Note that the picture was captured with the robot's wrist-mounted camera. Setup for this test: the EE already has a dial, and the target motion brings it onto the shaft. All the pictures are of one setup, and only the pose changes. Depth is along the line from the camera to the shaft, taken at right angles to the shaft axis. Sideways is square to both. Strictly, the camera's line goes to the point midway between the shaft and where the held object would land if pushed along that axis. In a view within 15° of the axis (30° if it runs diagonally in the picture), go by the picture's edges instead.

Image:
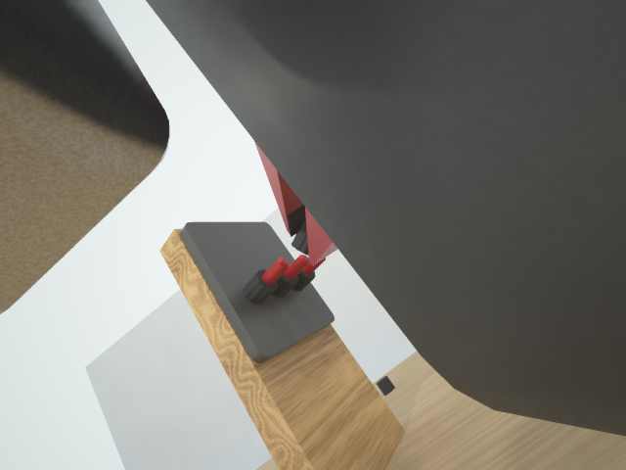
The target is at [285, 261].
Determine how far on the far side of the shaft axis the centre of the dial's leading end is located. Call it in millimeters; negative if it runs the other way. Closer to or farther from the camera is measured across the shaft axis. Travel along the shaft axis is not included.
-7
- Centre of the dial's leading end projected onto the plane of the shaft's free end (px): [284, 270]
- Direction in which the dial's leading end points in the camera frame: [-0.46, 0.88, 0.11]
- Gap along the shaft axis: 17 mm

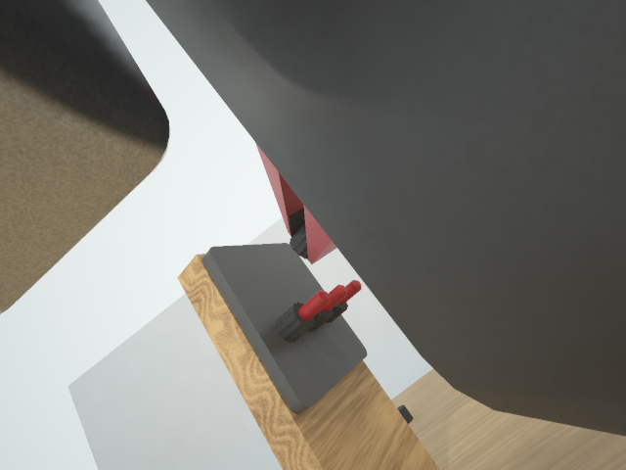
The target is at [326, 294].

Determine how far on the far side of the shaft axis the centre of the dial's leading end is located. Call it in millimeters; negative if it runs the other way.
9
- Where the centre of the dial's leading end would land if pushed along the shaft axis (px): [298, 251]
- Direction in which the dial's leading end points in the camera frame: [-0.62, 0.69, 0.36]
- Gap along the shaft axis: 2 mm

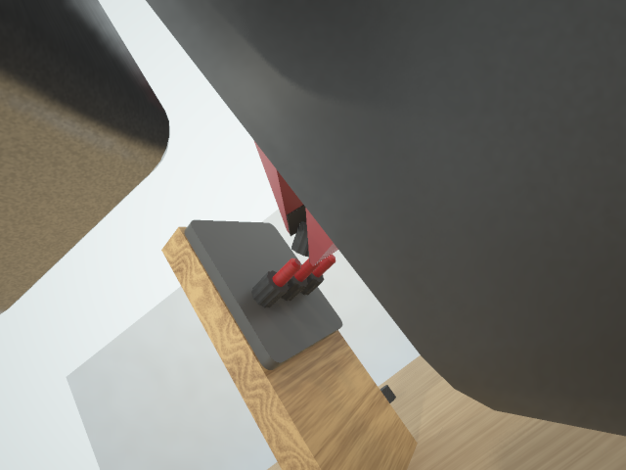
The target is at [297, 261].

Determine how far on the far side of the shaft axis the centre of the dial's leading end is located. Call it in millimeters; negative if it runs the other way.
-1
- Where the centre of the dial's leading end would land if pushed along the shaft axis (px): [295, 261]
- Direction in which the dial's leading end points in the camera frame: [-0.33, 0.93, 0.19]
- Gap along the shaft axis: 7 mm

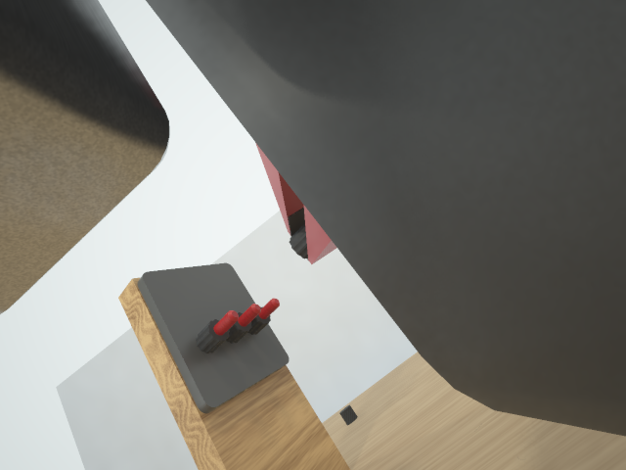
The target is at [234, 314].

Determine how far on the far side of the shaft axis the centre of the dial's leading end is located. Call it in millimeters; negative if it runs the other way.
0
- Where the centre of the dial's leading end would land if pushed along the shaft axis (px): [234, 314]
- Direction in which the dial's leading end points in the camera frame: [-0.65, 0.66, 0.38]
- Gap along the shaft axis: 61 mm

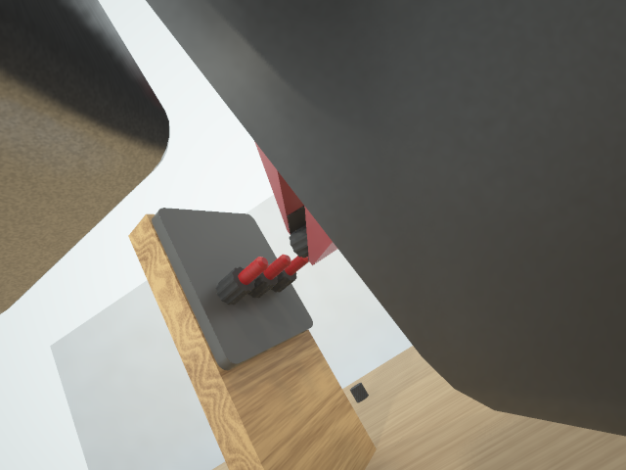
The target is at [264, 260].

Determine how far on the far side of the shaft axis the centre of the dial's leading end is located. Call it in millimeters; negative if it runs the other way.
12
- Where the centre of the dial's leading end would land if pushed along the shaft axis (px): [280, 260]
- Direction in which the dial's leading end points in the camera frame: [-0.79, 0.41, 0.45]
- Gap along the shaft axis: 15 mm

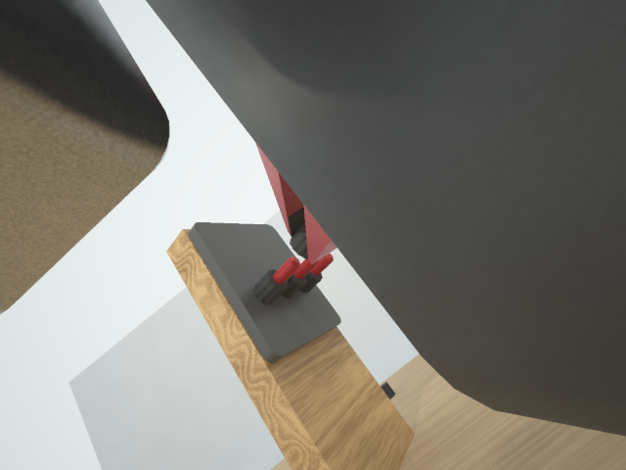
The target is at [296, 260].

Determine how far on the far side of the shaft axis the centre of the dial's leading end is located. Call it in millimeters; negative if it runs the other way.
-9
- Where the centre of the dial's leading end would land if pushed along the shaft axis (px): [288, 262]
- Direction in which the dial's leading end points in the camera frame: [-0.62, 0.70, 0.36]
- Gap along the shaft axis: 11 mm

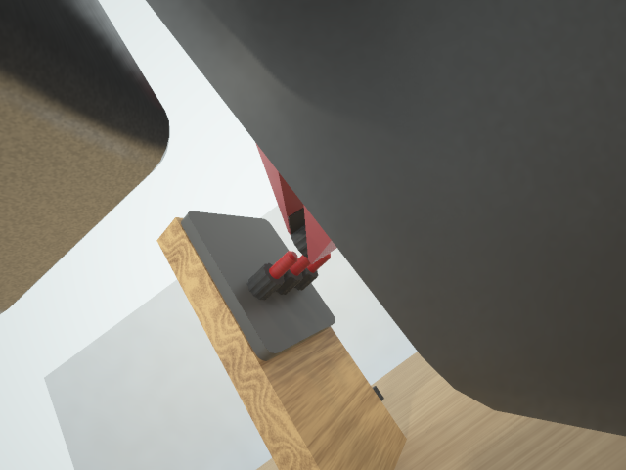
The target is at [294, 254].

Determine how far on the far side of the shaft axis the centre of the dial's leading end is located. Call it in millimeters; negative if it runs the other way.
-3
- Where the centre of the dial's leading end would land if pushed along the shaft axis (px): [291, 254]
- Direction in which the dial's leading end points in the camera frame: [-0.78, 0.58, 0.20]
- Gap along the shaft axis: 7 mm

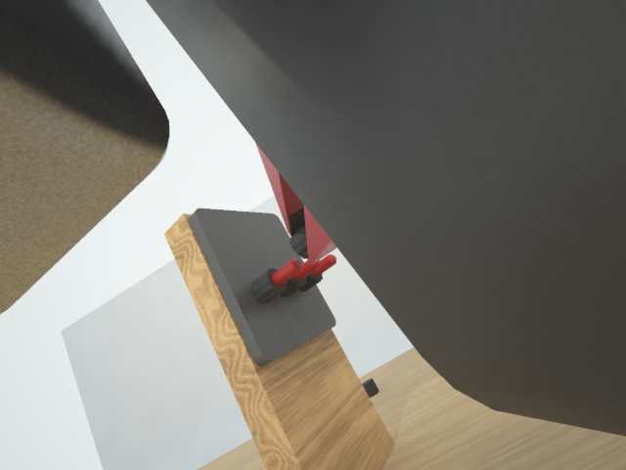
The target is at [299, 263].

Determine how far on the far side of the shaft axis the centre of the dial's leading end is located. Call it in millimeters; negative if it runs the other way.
0
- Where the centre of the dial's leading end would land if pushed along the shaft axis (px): [292, 254]
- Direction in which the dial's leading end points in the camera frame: [-0.65, 0.66, 0.38]
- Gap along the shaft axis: 6 mm
